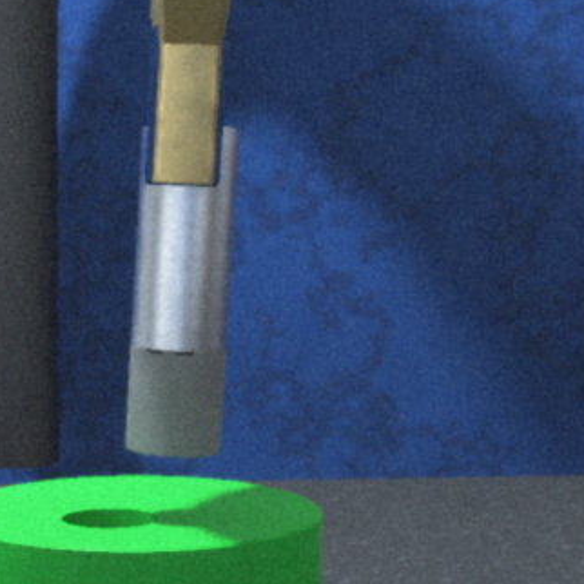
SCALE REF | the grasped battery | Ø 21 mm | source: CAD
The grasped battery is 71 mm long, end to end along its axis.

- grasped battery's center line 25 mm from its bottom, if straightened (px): x=172, y=338
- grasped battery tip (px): x=172, y=450
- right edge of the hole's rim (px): x=158, y=517
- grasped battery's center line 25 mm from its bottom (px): x=179, y=338
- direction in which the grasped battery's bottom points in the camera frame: [-0.04, 0.98, 0.17]
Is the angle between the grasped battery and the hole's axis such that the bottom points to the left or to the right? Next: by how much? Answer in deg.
left, 3°
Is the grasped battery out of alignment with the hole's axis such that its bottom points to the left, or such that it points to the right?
left
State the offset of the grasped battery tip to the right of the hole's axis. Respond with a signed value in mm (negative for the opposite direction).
14.2
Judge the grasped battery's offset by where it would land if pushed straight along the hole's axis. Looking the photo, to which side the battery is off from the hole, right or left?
Right
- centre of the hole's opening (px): x=109, y=517
